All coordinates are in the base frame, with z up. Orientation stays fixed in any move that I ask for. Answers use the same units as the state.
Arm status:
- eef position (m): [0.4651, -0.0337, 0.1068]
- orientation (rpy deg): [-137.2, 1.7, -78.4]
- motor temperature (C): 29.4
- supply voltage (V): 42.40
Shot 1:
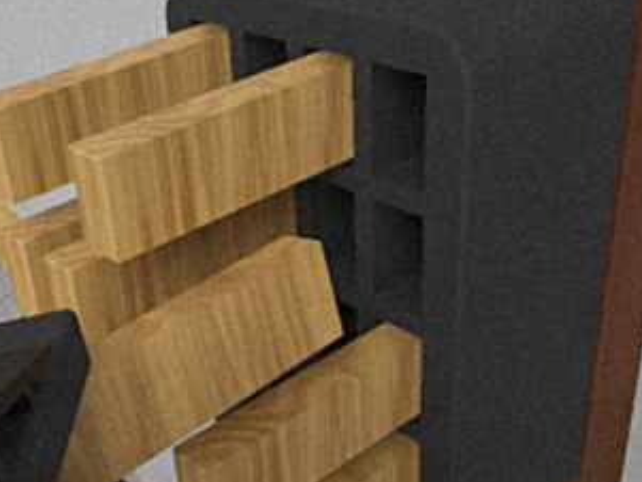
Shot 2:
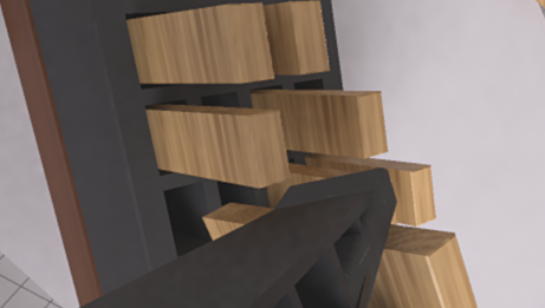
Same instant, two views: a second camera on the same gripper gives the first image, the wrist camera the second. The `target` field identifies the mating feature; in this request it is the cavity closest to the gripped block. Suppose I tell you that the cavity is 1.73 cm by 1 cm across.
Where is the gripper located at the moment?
[0.4651, -0.0337, 0.1068]
